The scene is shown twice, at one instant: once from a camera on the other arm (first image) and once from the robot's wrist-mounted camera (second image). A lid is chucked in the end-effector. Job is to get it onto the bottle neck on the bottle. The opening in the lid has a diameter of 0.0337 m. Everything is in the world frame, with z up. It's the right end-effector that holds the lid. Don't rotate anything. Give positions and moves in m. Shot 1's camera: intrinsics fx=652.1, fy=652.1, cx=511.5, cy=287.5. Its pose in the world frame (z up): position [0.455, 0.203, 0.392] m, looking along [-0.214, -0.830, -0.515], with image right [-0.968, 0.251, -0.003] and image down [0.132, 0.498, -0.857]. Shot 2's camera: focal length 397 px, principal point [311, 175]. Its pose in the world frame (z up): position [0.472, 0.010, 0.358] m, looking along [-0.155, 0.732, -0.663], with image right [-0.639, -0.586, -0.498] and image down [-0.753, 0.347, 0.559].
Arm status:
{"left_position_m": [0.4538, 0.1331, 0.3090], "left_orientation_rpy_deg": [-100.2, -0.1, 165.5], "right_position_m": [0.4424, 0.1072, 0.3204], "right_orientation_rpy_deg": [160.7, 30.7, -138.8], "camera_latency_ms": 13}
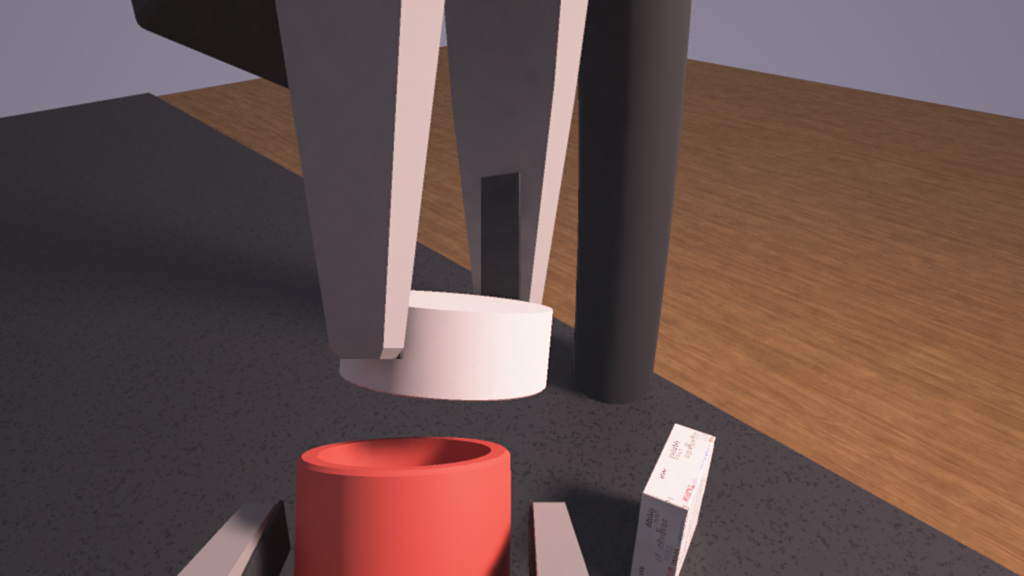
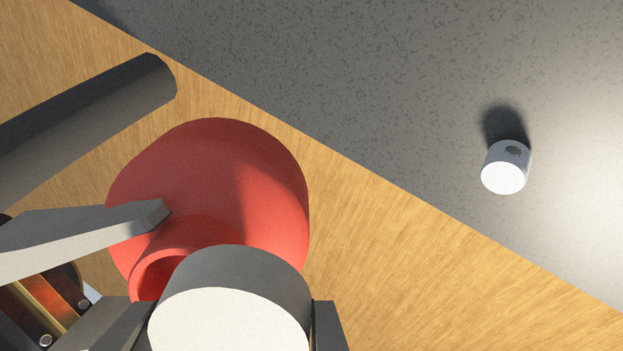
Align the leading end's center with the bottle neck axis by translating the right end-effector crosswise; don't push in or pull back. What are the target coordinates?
[0.4500, 0.1216, 0.3318]
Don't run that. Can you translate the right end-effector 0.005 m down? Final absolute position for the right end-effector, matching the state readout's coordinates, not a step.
[0.4424, 0.1072, 0.3154]
